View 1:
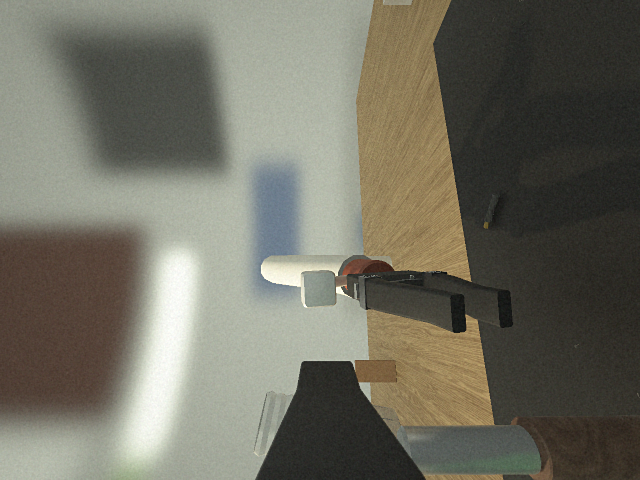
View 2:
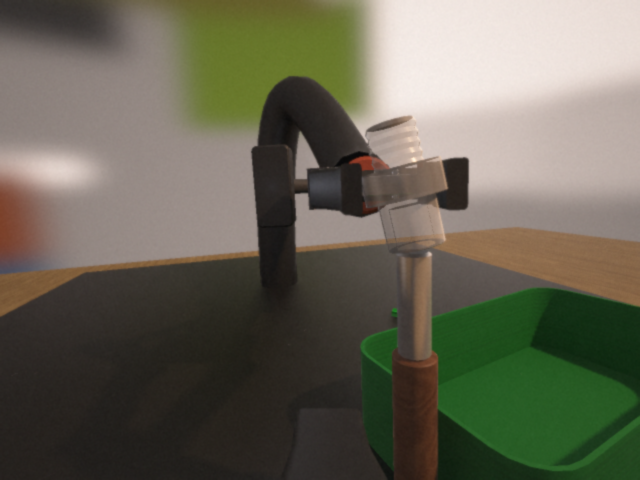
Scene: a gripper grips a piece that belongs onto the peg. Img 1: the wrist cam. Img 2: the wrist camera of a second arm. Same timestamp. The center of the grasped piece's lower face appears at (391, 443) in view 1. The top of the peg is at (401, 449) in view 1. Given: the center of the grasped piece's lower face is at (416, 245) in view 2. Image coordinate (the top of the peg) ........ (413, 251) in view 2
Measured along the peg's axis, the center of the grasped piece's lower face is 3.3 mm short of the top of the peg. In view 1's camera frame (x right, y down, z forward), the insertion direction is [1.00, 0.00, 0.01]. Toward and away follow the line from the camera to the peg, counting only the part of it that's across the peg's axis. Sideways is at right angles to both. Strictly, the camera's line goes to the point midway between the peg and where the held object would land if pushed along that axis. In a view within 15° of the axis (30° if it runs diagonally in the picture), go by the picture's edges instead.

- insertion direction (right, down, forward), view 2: [0.05, 0.99, 0.15]
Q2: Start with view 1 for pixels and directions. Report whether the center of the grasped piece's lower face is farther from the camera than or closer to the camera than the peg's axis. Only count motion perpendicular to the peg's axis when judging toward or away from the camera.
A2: farther
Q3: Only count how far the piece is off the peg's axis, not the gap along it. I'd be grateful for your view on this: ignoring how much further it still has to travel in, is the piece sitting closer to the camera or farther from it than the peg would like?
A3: farther
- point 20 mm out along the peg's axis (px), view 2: (413, 208)
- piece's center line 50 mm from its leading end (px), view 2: (391, 136)
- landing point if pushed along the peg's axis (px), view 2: (416, 252)
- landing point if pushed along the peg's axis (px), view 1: (398, 443)
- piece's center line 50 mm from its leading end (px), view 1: (273, 422)
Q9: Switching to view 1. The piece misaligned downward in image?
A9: No
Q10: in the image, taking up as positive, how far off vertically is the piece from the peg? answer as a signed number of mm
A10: +2.0 mm
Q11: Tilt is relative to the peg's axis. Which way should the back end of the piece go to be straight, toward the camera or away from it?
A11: Away from the camera, by 9°.
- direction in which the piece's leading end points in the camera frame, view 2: [0.25, 0.96, 0.11]
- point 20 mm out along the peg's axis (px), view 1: (352, 449)
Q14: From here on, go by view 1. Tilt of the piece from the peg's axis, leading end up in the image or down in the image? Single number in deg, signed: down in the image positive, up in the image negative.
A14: 8
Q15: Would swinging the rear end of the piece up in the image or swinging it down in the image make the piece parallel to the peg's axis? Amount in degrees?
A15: down, 8°
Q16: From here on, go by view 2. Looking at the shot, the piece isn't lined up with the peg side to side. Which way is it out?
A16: Right
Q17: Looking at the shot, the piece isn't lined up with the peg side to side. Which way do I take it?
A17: Left
